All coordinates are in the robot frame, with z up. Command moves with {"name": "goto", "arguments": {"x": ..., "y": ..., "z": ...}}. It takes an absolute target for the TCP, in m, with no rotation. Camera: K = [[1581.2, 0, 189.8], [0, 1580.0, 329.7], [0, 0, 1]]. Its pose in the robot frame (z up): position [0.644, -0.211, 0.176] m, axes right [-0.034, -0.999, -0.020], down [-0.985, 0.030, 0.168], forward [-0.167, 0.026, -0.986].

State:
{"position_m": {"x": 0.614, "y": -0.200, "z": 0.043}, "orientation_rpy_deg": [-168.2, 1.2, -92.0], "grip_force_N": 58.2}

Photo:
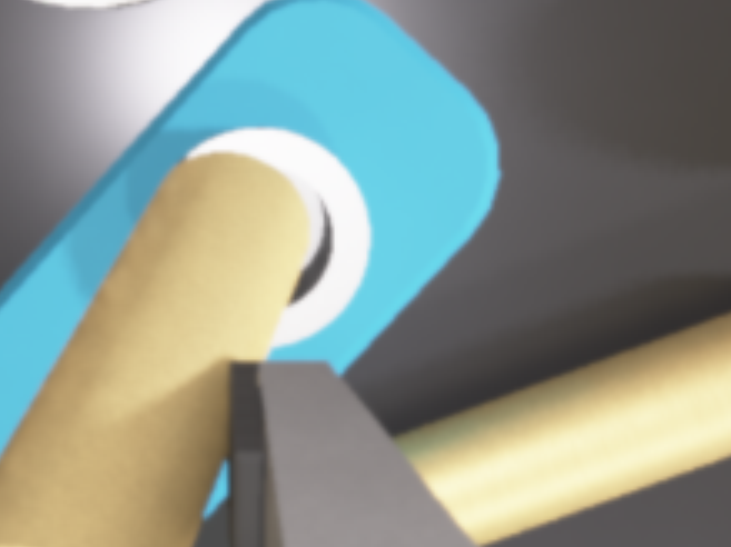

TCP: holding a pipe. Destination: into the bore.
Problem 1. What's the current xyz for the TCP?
{"x": 0.614, "y": -0.200, "z": 0.043}
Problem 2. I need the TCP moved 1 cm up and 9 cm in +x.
{"name": "goto", "arguments": {"x": 0.704, "y": -0.200, "z": 0.053}}
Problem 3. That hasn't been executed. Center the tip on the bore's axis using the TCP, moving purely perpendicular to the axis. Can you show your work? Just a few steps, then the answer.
Now at {"x": 0.614, "y": -0.200, "z": 0.043}
Move by {"x": -0.004, "y": -0.003, "z": 0.000}
x: 0.614 - 0.004 = 0.610
y: -0.200 - 0.003 = -0.203
z: 0.043 + 0.000 = 0.043
=> {"name": "goto", "arguments": {"x": 0.610, "y": -0.203, "z": 0.043}}
